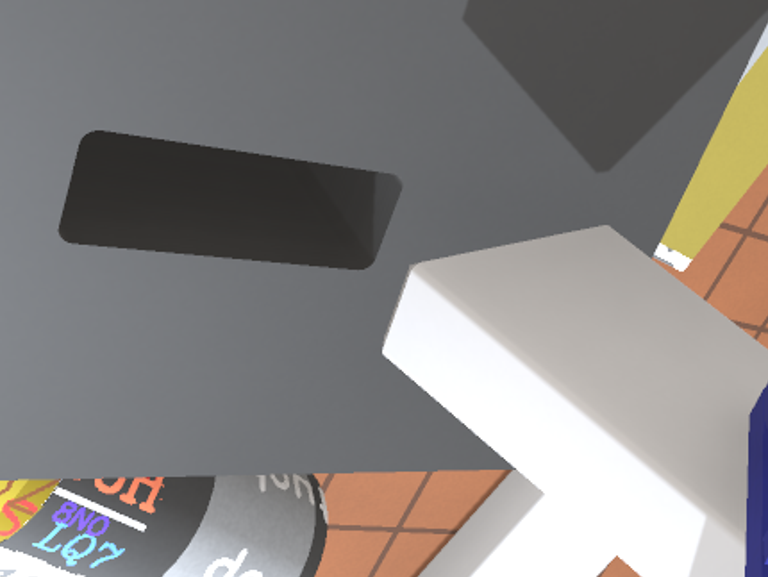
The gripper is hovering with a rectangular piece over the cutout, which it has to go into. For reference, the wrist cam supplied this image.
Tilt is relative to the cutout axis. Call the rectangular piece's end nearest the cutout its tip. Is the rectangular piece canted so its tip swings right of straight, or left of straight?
Left
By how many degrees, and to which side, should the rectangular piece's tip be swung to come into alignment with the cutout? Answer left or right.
13 degrees, right
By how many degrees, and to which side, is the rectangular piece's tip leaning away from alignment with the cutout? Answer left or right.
13 degrees, left
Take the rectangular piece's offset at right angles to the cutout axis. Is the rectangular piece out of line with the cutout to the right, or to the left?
right
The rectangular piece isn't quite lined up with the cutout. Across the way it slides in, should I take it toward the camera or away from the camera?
toward
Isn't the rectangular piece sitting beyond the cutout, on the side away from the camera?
Yes
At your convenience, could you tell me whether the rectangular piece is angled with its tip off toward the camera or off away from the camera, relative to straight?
Toward
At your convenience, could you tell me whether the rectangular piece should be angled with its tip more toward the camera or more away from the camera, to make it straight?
Away
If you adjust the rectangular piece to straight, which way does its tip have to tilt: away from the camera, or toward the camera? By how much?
Away from the camera, 15 degrees
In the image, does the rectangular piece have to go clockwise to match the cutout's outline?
Yes.
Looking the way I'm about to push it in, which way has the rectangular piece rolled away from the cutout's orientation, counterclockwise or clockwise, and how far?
Counterclockwise, 3°.
